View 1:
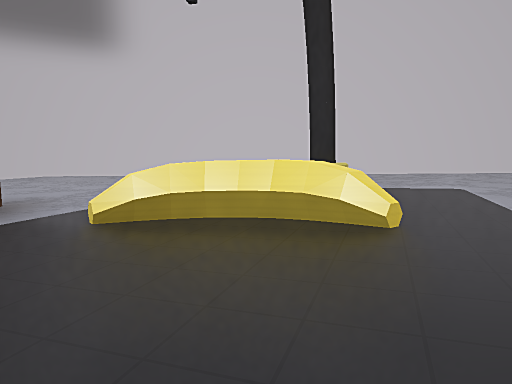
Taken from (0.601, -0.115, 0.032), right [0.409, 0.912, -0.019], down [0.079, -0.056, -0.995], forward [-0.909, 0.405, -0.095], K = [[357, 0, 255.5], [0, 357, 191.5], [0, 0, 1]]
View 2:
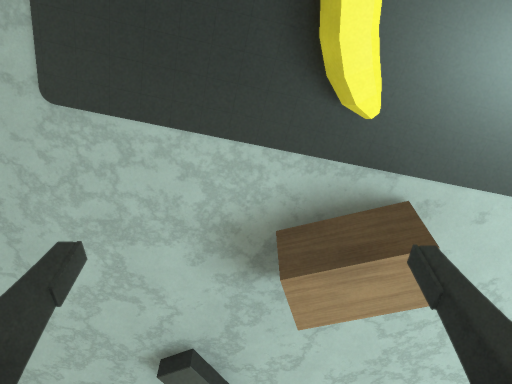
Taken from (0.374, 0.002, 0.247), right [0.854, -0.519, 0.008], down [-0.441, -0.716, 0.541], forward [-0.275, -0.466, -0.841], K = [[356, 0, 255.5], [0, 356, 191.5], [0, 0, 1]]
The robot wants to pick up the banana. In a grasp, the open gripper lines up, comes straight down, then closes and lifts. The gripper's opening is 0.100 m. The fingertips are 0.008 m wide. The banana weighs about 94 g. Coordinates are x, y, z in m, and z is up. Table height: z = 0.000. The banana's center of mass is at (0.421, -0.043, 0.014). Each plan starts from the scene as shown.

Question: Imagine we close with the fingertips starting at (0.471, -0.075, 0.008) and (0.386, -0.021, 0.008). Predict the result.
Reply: It's held firmly, and lifts cleanly.

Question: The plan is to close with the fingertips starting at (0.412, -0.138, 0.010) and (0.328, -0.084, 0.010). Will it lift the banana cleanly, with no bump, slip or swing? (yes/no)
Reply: no

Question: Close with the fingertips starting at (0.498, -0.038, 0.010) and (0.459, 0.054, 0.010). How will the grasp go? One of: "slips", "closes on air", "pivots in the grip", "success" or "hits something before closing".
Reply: slips

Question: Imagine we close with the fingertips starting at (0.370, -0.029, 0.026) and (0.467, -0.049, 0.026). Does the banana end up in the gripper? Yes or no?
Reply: No
